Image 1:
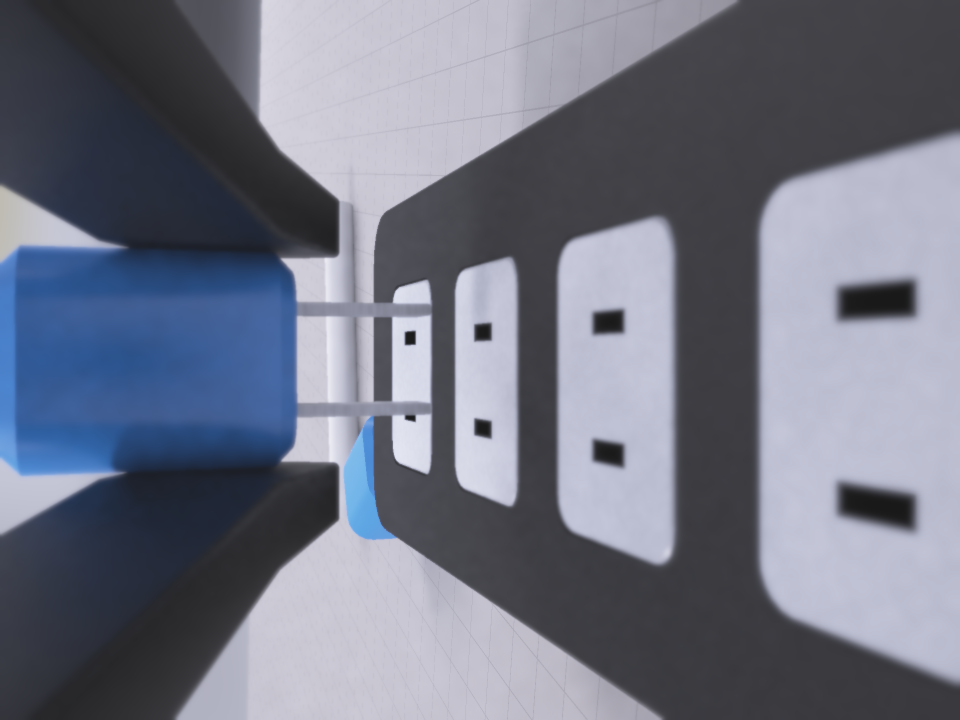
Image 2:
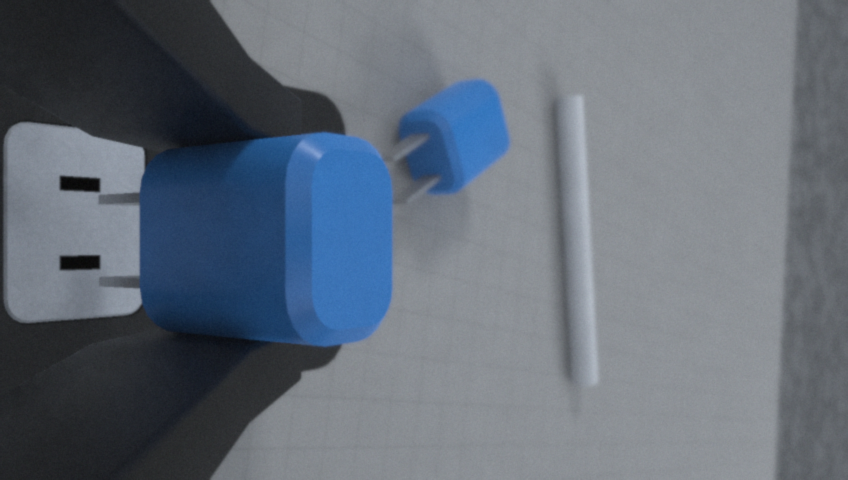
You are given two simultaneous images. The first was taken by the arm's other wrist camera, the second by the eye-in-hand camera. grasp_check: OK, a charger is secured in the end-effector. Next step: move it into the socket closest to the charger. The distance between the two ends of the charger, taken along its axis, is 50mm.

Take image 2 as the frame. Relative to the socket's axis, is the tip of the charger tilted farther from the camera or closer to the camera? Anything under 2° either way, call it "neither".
neither

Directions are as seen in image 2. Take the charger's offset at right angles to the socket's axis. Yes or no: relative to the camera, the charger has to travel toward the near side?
Yes

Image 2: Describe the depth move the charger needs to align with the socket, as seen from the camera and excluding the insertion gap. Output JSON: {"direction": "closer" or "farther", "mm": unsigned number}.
{"direction": "closer", "mm": 1.4}

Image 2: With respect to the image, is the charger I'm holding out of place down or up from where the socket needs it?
down

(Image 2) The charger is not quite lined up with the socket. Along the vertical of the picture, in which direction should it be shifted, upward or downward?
Upward
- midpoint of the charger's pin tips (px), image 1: (425,359)
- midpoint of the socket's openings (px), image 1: (482,380)
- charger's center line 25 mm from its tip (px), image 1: (230,359)
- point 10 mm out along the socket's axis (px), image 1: (409,380)
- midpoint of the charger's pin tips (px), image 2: (115,240)
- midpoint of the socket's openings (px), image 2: (80,223)
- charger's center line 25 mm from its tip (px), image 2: (219,240)
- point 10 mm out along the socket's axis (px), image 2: (116,222)
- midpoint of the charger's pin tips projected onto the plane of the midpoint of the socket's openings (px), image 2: (88,240)
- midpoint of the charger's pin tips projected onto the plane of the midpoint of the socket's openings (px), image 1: (479,359)
